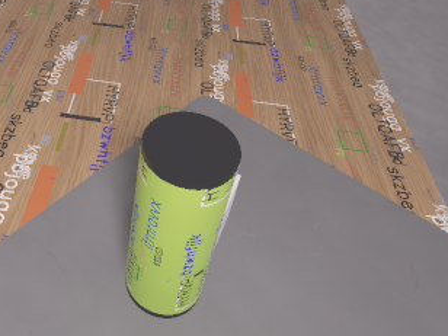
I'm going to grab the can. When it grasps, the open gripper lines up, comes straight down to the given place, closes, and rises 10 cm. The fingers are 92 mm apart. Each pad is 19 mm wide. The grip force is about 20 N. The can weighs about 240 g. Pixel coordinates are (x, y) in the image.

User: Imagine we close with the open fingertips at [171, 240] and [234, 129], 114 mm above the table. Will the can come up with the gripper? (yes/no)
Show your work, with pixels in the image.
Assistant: Way in: clear.
The fingers overlap it by 20 mm from their tips.
Width at the pads: 52 mm
Once gripped, the pads press on it about 5° from head-on.
Weight: about 240 g
Center of mass: [175, 221], 12 mm horizontally from the middle of where it's gripped
The pads can hold that.
Answer: yes
